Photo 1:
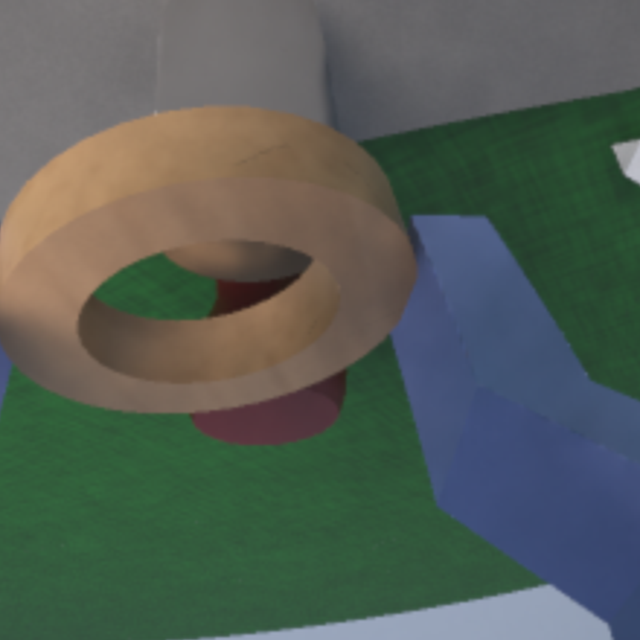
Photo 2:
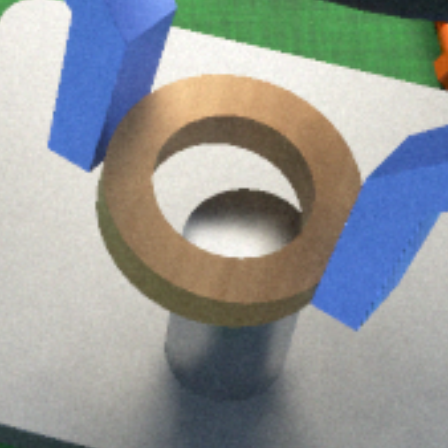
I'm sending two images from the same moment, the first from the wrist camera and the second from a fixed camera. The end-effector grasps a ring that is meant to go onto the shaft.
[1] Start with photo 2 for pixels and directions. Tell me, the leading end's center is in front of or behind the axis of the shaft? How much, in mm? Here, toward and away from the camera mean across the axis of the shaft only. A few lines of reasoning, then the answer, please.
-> Photo 2: leading end at [222, 212], shaft at [248, 244]
Photo 1: leading end at [199, 254], shaft at [251, 224]
Let g be the gap along the axis, d the offset away from photo 2's camera, and s the offset to the right in photo 2
s ≈ -5.7 mm
In photo 2 it looks 4.7 mm out along the axis: 0.57 g + 0.82 d + 0.01 s = 4.7
In photo 1 it looks 3.1 mm out along the axis: 0.78 g - 0.59 d - 0.2 s = 3.1
Solving: g = 4.5 mm, d = 2.7 mm
Answer: behind, 2.7 mm
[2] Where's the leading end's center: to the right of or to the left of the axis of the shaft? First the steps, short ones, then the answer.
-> Leading end at [222, 212], shaft at [248, 244]
Gap along the axis ≈ 4.5 mm
Pushed straight on, it lands at [220, 226]
Its miss has a component of 31.1 px to the left
Scale that way ≈ 5.45 px/mm
Offset = 31.1 / 5.45 = 5.7 mm
Answer: left
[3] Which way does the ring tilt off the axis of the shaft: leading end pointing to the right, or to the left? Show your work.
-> Leading end at [222, 212]
10 mm back along its center line: [235, 183]
If it were straight, that would be at [229, 179]
The difference has a component of 6.4 px to the right
At about 5.68 px/mm, that's 6.4 / 5.68 = 1.1 mm
Its tail end leans asin(1.1 / 10) = 6° that way, so its leading end points to the left
Answer: left
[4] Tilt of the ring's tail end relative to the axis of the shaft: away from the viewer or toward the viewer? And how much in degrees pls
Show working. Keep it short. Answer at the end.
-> If it were straight, the ring would be seen about 35° from end-on
It's seen about 33° from end-on
Its tail end leans 35 - 33 = 2° toward the viewer, so its leading end points away from the viewer
Answer: toward, 2°
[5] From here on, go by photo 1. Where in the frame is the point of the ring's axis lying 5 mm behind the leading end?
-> [205, 289]
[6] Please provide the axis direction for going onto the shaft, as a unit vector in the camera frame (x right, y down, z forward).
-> [-0.01, -0.85, 0.52]
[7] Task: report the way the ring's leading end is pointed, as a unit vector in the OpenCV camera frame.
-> [-0.13, -0.85, 0.52]
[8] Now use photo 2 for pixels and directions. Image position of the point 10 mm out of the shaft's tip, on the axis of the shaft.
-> [255, 212]
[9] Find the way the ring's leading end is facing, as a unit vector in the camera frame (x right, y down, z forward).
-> [-0.10, 0.37, 0.93]
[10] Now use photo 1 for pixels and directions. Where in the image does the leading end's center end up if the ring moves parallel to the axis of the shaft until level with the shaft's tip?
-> [199, 223]
